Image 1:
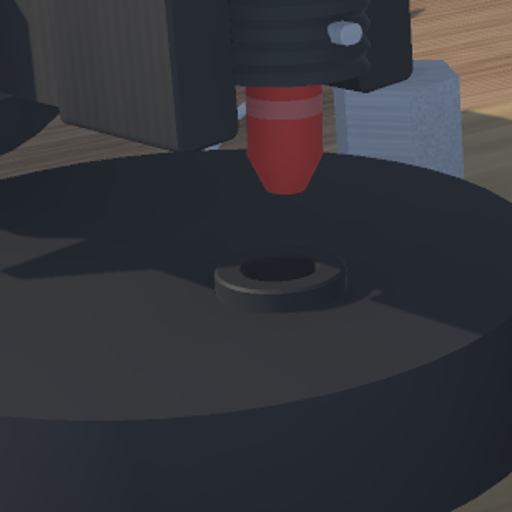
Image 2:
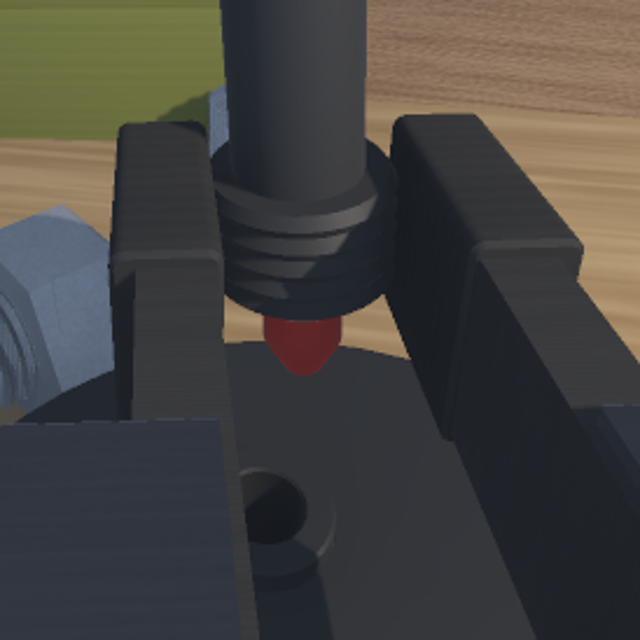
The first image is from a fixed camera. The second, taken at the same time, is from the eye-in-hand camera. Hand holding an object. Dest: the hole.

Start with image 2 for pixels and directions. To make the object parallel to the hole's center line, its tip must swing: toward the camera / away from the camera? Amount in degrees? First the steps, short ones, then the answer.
Tip at x=303, y=361
30 mm back along its center line: x=296, y=147
If it were straight, that would be at x=316, y=146
The difference has a component of 1.8 px toward the camera
At about 4.52 px/mm, that's 1.8 / 4.52 = 0.4 mm
Its top leans asin(0.4 / 30) = 1° that way, so its tip points away from the camera
Final answer: Toward, 1°
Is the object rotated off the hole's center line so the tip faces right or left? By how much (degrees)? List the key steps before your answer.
Tip at x=303, y=361
30 mm back along its center line: x=296, y=147
If it were straight, that would be at x=316, y=146
The difference has a component of 19.6 px left
At about 9.46 px/mm, that's 19.6 / 9.46 = 2.1 mm
Its top leans asin(2.1 / 30) = 4° that way, so its tip points right
Final answer: Right, 4°
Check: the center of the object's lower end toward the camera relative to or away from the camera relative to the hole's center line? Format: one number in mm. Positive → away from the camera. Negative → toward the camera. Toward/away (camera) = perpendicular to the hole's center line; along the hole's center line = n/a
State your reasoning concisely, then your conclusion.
Image 2: tip at x=303, y=361, hole at x=263, y=504
Image 1: tip at x=285, y=189, hole at x=279, y=267
Let g be the gap along the axis, d the offset away from image 2's camera, and s the offset to the right in image 2
s ≈ 3.9 mm
In image 2 it looks 16.0 mm out along the axis: 0.62 g + 0.79 d - 0.02 s = 16.0
In image 1 it looks 9.7 mm out along the axis: 0.93 g - 0.31 d - 0.18 s = 9.7
Solving: g = 14.2 mm, d = 9.2 mm
Final answer: 9.2
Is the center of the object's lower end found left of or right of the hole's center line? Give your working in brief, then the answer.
Tip at x=303, y=361, hole at x=263, y=504
Gap along the axis ≈ 14.2 mm
Pushed straight in, it lands at x=297, y=445
Its miss has a component of 31.3 px right
Scale that way ≈ 8.13 px/mm
Offset = 31.3 / 8.13 = 3.8 mm
Final answer: Right
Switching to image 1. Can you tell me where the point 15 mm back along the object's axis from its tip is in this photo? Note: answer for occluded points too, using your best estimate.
x=283, y=72
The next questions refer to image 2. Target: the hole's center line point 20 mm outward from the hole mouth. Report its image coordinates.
x=268, y=378
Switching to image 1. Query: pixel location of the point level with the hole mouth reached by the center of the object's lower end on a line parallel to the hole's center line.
x=293, y=294
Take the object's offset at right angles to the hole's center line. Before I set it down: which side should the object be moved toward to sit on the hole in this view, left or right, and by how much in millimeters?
Left, 1.5 millimeters
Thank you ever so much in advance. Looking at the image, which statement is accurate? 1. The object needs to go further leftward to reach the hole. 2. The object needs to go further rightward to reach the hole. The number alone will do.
1
